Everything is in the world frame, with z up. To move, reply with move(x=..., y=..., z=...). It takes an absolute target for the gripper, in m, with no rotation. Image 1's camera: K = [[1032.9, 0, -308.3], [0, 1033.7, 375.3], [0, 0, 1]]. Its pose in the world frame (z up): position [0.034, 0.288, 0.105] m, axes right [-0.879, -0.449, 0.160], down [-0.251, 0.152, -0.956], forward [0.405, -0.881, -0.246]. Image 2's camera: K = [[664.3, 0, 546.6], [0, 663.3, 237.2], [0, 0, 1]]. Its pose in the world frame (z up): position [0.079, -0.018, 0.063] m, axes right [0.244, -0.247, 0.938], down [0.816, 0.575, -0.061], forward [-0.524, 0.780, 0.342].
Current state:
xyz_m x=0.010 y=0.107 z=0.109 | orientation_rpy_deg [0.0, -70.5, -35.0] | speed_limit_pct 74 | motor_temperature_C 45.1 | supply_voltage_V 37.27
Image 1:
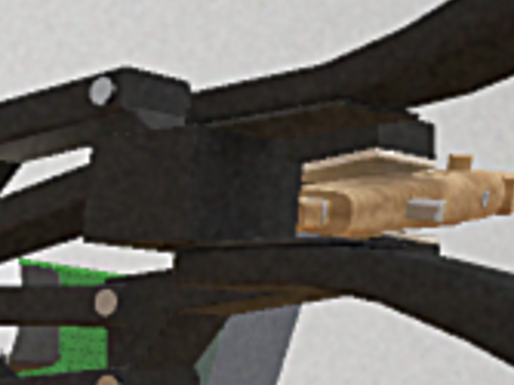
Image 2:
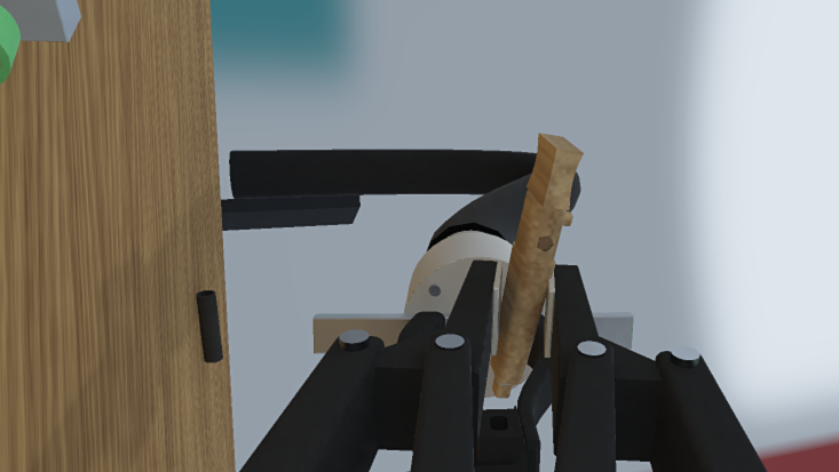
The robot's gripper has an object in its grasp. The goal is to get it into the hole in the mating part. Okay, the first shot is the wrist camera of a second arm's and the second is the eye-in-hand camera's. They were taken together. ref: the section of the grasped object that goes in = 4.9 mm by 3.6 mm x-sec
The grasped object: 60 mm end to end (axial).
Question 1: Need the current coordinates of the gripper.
x=0.010 y=0.107 z=0.109
